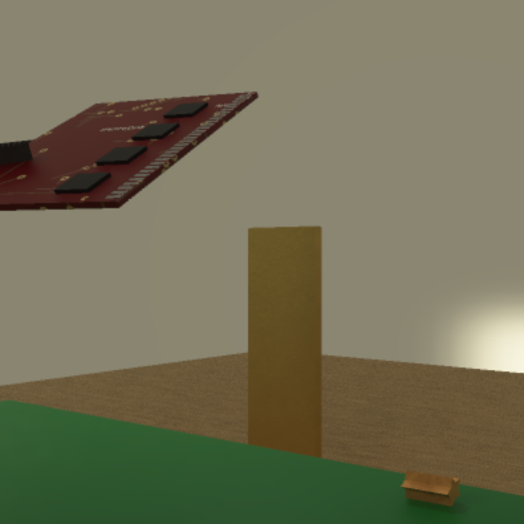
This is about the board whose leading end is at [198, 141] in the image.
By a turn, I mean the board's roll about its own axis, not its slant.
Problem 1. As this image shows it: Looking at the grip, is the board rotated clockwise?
No
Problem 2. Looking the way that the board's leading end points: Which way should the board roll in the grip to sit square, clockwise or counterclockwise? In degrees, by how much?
Counterclockwise, 17°
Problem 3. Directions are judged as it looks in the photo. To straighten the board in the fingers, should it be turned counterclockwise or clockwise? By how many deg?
Clockwise, 17°
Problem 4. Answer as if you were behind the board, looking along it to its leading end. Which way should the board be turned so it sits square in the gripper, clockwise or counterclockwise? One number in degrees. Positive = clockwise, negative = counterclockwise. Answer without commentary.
-17
